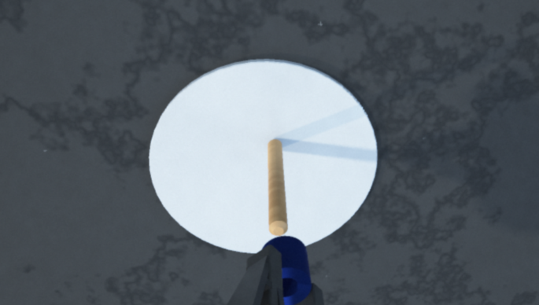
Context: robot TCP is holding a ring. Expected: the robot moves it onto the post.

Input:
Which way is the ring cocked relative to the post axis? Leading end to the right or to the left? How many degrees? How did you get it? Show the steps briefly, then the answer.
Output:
Leading end at (283, 253)
10 mm back along its center line: (285, 278)
If it were straight, that would be at (285, 279)
The difference has a component of 0.3 px to the right
At about 3.64 px/mm, that's 0.3 / 3.64 = 0.1 mm
Its rear end leans asin(0.1 / 10) = 1° that way, so its leading end points to the left
Final answer: 1° left
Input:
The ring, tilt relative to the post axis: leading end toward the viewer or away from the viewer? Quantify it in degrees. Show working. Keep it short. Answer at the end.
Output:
If it were straight, the ring would be seen about 43° from end-on
It's seen about 41° from end-on
Its rear end leans 43 - 41 = 2° toward the viewer, so its leading end points away from the viewer
Final answer: 2° away
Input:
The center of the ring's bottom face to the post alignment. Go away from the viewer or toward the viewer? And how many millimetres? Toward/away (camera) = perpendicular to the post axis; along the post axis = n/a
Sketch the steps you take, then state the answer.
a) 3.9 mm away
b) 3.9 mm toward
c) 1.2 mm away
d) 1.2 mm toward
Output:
Leading end at (283, 253), post at (278, 231)
Gap along the axis ≈ 11.4 mm
Pushed straight on, it lands at (282, 228)
Its miss has a component of 2.9 px toward the viewer
Scale that way ≈ 2.45 px/mm
Offset = 2.9 / 2.45 = 1.2 mm
Final answer: c
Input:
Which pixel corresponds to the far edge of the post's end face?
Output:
(278, 235)
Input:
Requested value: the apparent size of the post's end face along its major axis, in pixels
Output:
11
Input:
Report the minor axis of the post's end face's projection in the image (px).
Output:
8
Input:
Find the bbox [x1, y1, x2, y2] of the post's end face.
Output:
[273, 227, 283, 235]
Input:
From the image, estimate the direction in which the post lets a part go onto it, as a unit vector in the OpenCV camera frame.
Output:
[-0.13, -0.44, 0.89]
